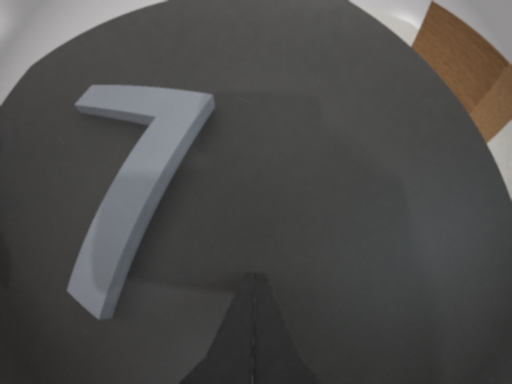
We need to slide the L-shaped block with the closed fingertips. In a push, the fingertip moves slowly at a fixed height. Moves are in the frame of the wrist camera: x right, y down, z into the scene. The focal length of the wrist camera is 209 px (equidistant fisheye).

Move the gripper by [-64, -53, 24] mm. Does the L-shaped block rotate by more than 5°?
No
